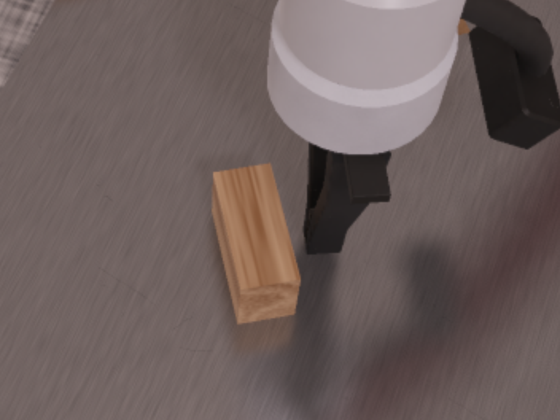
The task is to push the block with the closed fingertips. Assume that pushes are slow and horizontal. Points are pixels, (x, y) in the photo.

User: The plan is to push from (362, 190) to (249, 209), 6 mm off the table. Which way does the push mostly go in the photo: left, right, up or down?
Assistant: left

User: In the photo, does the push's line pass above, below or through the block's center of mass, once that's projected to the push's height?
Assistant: Above it

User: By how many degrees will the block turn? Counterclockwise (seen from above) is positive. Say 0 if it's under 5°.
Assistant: 28
